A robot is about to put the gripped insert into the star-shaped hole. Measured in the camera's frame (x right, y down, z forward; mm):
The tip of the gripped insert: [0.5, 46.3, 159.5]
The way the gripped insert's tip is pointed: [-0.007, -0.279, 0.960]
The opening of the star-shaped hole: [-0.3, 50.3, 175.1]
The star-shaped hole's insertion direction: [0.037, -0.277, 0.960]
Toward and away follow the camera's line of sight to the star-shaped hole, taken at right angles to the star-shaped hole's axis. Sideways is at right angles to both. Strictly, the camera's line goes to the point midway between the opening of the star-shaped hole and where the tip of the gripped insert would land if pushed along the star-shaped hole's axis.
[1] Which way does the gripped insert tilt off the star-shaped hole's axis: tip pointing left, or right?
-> Left
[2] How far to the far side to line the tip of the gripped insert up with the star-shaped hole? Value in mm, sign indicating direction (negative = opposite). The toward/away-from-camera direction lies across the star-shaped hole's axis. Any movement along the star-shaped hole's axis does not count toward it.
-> 8
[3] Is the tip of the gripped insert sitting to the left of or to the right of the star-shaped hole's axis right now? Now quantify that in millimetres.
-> 1 mm right
